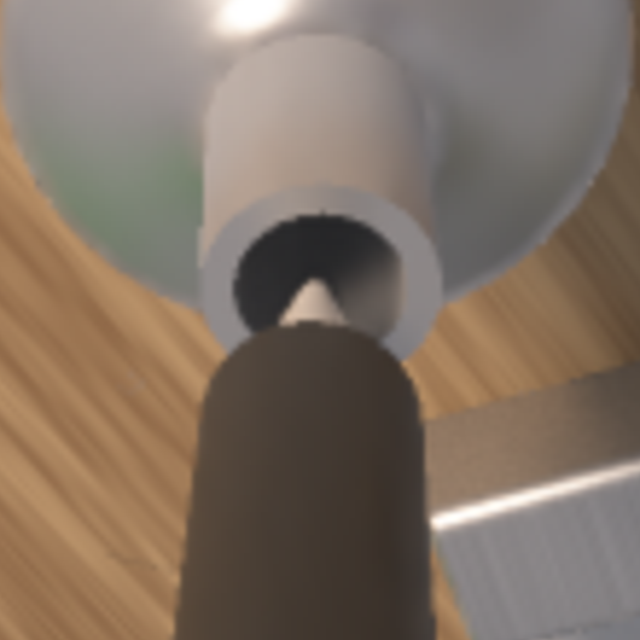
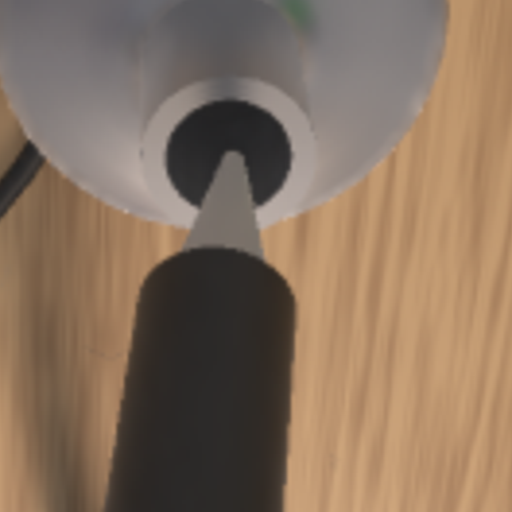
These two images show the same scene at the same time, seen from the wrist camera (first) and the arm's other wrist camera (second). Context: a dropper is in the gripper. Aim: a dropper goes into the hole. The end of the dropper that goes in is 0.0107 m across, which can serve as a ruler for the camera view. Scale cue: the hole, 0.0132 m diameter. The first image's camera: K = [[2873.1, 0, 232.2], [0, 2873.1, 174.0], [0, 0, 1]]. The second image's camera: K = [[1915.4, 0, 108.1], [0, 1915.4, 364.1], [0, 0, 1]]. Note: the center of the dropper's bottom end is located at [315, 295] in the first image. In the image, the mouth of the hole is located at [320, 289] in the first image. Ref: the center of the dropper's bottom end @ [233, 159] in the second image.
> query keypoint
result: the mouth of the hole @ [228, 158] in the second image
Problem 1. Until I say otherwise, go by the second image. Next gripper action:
Tilt the dropper's rear end 6 degrees right and 9 degrees closer to the camera, pivoting on its leading end. Then push it straight in.
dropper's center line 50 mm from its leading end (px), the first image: [305, 598]
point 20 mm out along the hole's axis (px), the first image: [325, 442]
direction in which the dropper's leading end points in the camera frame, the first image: [0.04, -0.32, 0.95]
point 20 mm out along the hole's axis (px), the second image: [235, 248]
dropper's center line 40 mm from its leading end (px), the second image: [204, 422]
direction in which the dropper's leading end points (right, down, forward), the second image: [0.11, -0.66, 0.75]
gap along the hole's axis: 0.0004 m
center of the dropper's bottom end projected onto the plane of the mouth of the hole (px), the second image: [233, 158]
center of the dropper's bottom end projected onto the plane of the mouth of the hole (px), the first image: [315, 292]

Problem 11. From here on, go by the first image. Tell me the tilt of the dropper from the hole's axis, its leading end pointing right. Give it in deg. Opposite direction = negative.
1
